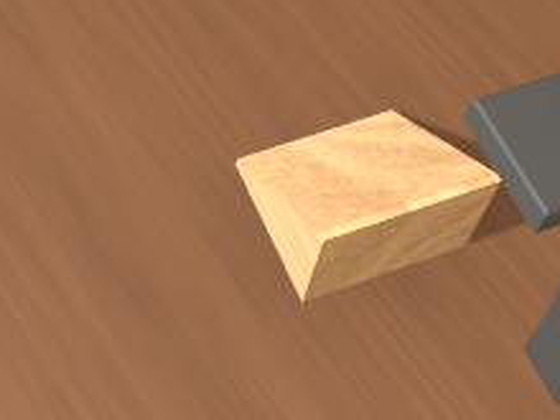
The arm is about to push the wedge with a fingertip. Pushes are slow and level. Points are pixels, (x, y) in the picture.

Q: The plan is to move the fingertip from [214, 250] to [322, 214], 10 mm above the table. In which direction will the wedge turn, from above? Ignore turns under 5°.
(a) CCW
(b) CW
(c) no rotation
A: c
